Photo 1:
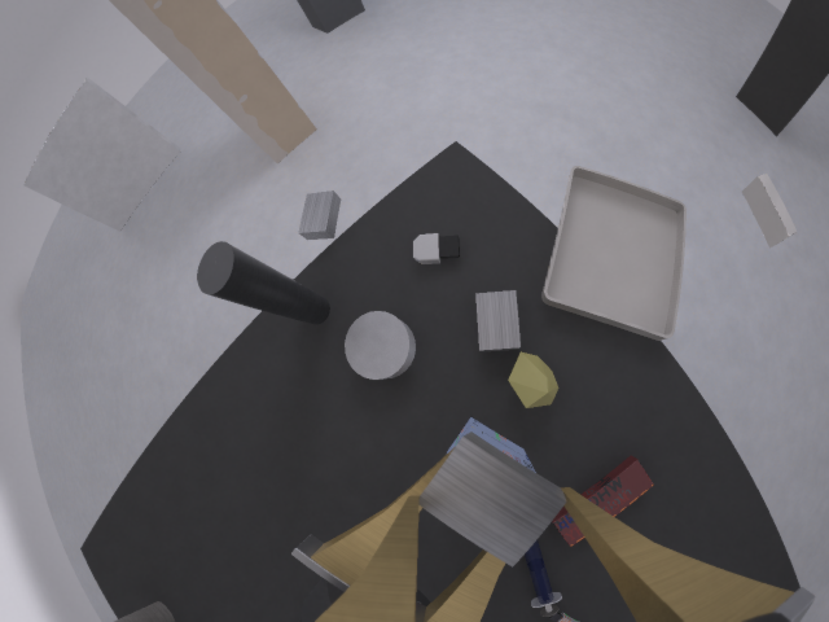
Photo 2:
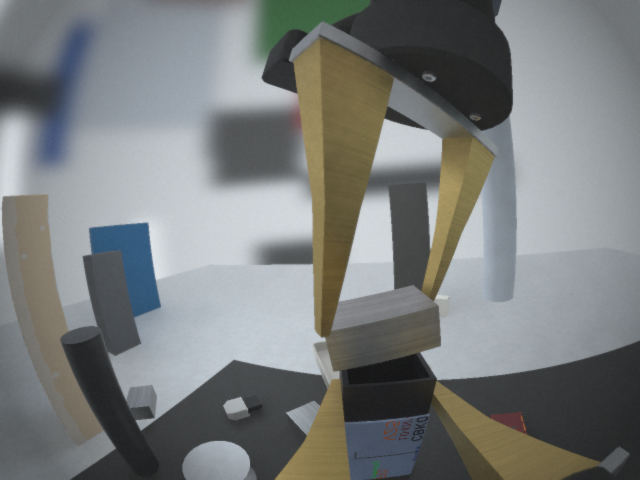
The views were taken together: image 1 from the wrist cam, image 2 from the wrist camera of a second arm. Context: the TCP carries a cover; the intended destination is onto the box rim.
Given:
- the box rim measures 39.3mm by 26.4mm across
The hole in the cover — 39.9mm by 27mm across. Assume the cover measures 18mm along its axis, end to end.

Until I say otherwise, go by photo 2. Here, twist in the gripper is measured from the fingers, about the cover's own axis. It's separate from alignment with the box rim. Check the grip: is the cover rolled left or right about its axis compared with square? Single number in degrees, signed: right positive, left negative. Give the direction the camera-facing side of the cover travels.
-33
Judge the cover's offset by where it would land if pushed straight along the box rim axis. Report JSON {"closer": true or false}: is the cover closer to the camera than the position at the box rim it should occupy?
{"closer": false}
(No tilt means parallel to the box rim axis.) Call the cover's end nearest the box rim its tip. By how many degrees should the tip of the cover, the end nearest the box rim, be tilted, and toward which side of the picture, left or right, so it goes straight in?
11° to the left
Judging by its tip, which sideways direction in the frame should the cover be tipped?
Left
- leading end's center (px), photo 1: (494, 491)
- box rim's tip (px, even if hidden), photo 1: (489, 494)
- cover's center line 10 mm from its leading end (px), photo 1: (491, 498)
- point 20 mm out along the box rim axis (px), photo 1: (491, 514)
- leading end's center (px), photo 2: (381, 343)
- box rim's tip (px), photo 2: (385, 366)
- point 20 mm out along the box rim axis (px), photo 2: (389, 327)
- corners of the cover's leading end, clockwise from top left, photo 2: (332, 337), (417, 318), (441, 346), (333, 372)
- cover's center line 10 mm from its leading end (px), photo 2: (378, 323)
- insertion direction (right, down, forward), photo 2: [0.00, 1.00, 0.10]
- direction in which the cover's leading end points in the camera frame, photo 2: [0.20, 0.98, 0.08]
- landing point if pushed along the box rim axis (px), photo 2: (379, 360)
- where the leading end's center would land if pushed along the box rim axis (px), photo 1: (493, 483)
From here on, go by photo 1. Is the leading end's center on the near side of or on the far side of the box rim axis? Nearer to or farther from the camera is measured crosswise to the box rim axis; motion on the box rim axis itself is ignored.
near side
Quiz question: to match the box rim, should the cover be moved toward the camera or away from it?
Away from it
